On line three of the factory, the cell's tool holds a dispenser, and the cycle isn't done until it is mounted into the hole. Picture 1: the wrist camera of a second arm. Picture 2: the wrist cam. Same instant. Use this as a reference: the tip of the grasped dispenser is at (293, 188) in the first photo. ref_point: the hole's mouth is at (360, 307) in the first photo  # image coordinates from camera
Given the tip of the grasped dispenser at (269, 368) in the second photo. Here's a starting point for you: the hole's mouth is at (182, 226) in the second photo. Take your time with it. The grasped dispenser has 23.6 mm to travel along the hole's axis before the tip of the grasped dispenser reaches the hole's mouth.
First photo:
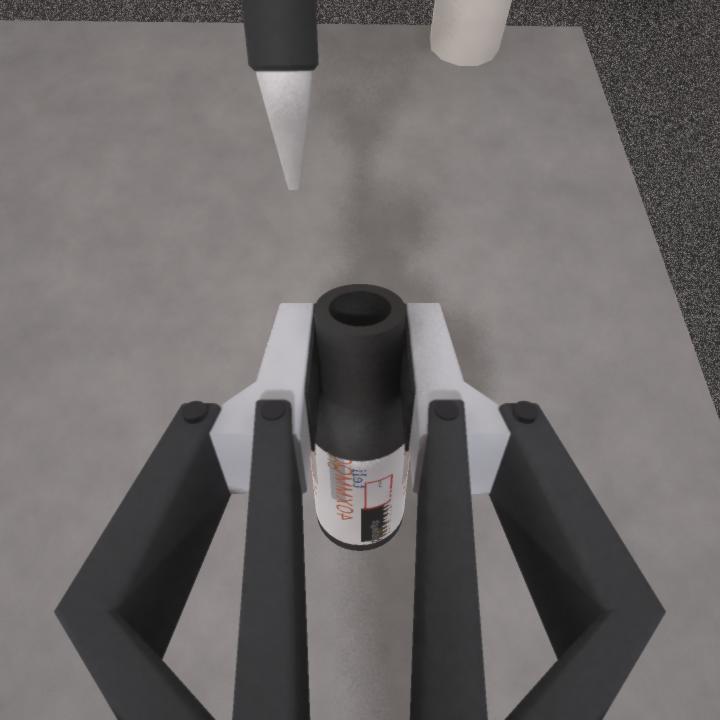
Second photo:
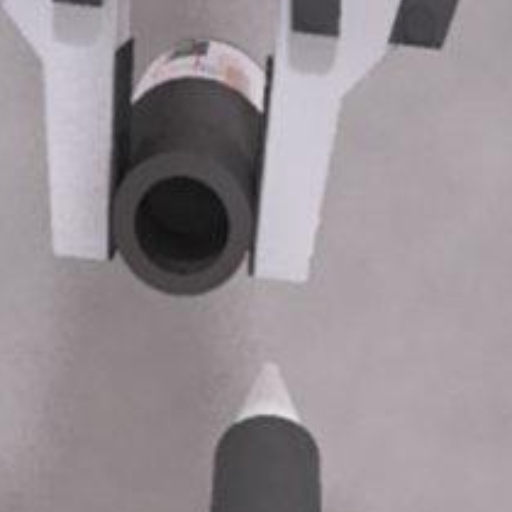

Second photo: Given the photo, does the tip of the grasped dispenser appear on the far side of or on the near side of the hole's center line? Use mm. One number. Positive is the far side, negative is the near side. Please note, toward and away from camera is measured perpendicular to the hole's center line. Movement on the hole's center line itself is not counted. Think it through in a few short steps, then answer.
The second photo: tip at (269, 368), hole at (182, 226)
The first photo: tip at (293, 188), hole at (360, 307)
Let g be the gap along the axis, d the offset away from the second photo's camera, and s the offset to the right in the second photo
s ≈ 14.9 mm
In the second photo it looks 15.3 mm out along the axis: 0.26 g + 0.95 d - 0.14 s = 15.3
In the first photo it looks 26.3 mm out along the axis: 0.83 g + 0.56 d + 0.01 s = 26.3
Solving: g = 23.5 mm, d = 11.9 mm
Answer: 11.9
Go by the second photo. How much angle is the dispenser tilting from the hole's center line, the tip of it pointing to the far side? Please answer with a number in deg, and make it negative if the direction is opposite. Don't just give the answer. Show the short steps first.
If it were straight, the dispenser would be seen about 21° from end-on
It's seen about 29° from end-on
Its tail end leans 29 - 21 = 8° to the far side, so its tip points to the near side
Answer: -8
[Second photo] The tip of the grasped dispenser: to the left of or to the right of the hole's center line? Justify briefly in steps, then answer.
Tip at (269, 368), hole at (182, 226)
Gap along the axis ≈ 23.6 mm
Pushed straight in, it lands at (269, 314)
Its miss has a component of 95.9 px right
Scale that way ≈ 6.42 px/mm
Offset = 95.9 / 6.42 = 14.9 mm
Answer: right
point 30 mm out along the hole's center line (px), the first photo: (360, 179)
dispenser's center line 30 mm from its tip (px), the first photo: (280, 24)
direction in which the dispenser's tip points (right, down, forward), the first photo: [0.01, 0.85, 0.53]
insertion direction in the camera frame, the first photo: [0.00, 0.76, 0.65]
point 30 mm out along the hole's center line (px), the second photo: (168, 287)
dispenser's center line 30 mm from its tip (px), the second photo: (266, 489)
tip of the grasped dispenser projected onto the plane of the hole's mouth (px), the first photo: (301, 281)
